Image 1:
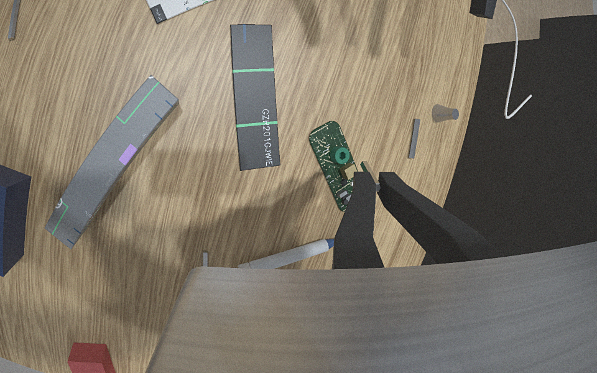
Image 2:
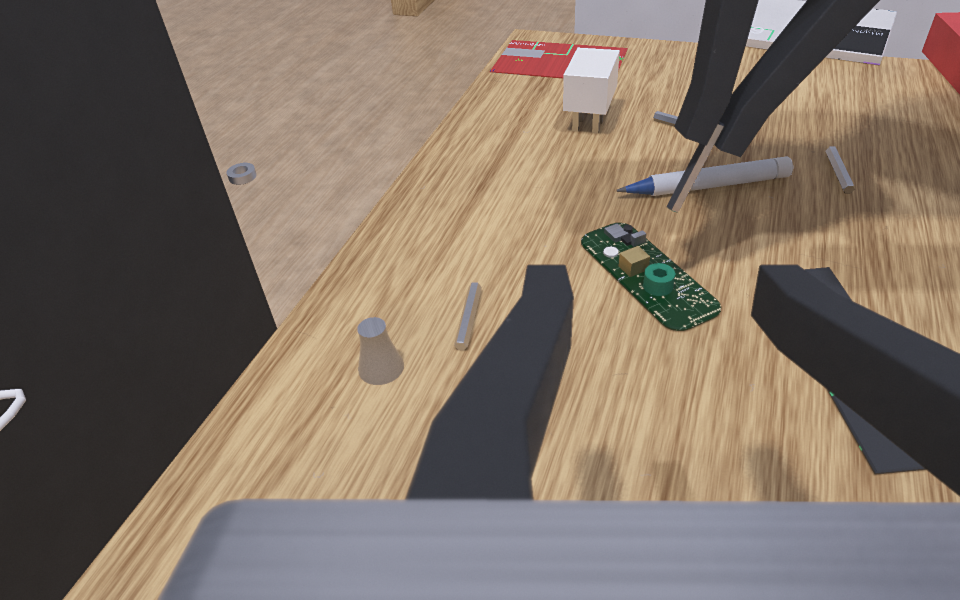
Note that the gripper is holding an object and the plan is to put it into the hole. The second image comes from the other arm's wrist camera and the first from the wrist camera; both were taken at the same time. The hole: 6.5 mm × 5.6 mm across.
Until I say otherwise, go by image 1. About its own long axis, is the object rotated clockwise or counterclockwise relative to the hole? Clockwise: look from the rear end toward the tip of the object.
Clockwise
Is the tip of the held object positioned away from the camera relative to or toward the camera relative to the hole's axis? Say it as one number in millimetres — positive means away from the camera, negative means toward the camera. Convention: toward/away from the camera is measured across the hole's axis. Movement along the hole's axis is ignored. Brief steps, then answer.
Image 1: tip at (364, 164), hole at (342, 155)
Image 2: tip at (672, 209), hole at (660, 272)
Let g be the gap along the axis, d the offset away from image 1's camera, and s the offset downward in image 1
s ≈ 2.3 mm
In image 1 it looks 15.4 mm out along the axis: 0.53 g + 0.85 d - 0.01 s = 15.4
In image 2 it looks 25.7 mm out along the axis: 0.77 g - 0.02 d + 0.64 s = 25.7
Solving: g = 31.4 mm, d = -1.5 mm
Final answer: -1.5
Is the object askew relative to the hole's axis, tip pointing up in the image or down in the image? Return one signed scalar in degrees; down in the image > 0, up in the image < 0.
-17
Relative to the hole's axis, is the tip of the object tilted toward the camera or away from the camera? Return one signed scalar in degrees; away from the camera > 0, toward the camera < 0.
20
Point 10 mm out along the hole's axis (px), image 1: (349, 157)
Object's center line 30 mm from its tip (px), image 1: (373, 182)
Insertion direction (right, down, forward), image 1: [-0.38, -0.21, 0.90]
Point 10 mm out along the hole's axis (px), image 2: (662, 254)
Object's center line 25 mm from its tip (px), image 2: (702, 152)
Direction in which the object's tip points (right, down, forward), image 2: [-0.33, 0.81, 0.48]
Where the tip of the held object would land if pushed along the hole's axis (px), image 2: (663, 269)
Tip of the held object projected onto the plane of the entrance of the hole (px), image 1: (340, 158)
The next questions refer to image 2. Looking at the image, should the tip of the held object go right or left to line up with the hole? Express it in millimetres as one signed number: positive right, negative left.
-1.3
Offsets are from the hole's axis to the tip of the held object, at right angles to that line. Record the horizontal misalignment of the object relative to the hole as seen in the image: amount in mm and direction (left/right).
1.3 mm right
